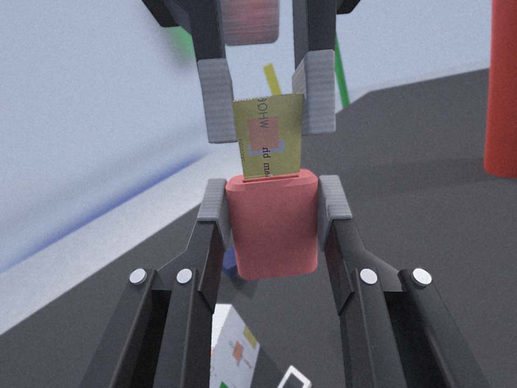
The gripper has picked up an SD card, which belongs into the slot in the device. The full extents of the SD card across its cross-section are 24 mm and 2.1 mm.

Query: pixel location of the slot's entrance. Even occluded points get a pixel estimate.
[270, 178]

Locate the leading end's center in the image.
[271, 175]

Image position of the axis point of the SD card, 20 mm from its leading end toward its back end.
[269, 130]

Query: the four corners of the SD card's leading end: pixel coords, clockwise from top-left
[243, 177], [298, 170], [300, 172], [244, 179]

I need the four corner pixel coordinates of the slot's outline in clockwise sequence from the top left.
[242, 180], [298, 174], [299, 176], [242, 182]

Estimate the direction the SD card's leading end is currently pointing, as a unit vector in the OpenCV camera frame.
[0.09, 0.77, 0.63]

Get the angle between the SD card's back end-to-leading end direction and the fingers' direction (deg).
26

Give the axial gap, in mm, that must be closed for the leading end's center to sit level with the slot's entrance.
2.4 mm

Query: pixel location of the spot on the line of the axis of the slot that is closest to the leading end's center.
[270, 173]

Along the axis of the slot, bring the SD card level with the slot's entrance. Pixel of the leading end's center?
[272, 180]

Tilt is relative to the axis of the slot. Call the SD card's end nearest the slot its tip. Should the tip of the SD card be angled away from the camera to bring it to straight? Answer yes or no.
no

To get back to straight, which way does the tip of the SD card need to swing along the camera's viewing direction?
Toward the camera

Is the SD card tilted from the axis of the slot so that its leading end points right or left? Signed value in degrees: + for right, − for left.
0
